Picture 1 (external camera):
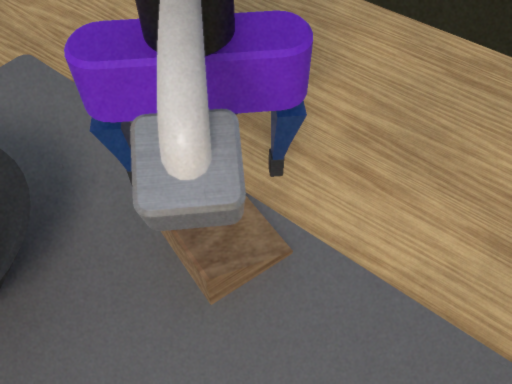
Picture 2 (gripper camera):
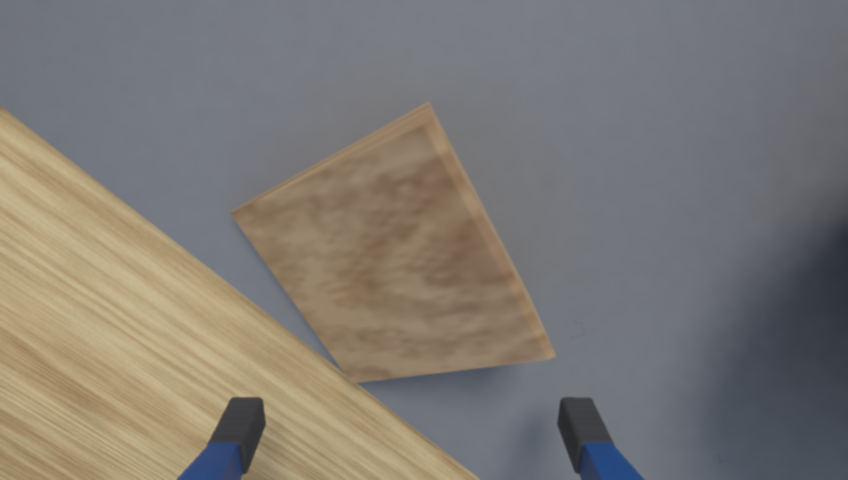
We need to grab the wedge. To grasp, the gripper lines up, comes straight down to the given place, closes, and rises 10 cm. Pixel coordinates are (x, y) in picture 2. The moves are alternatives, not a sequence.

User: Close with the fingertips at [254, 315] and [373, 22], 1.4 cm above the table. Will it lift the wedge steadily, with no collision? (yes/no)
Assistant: no

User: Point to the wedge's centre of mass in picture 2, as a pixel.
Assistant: [412, 255]

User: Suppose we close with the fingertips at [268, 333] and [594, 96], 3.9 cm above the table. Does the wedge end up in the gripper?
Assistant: No
